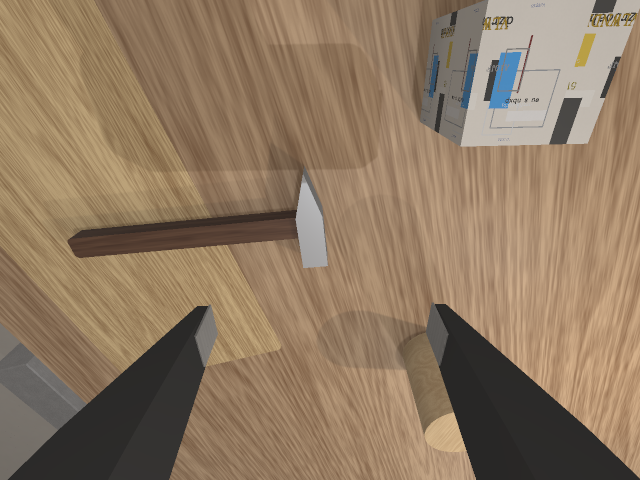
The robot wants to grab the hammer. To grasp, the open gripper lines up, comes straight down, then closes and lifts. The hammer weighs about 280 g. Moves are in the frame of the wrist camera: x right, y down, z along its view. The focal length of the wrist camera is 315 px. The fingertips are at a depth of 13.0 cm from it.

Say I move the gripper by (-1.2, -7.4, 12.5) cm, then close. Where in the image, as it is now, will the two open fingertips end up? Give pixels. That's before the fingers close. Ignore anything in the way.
(251, 188) and (360, 187)

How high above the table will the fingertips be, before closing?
0.9 cm

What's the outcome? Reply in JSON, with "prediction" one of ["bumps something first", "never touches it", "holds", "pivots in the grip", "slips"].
{"prediction": "holds"}

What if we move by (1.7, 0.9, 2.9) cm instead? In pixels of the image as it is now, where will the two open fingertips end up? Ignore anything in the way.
(266, 323) and (442, 322)

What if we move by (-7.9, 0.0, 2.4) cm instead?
(69, 307) and (249, 305)
